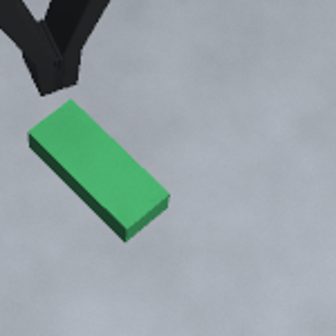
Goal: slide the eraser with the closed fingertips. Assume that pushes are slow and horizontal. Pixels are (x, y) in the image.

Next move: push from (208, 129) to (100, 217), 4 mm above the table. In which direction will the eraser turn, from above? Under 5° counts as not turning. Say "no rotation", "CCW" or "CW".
CW
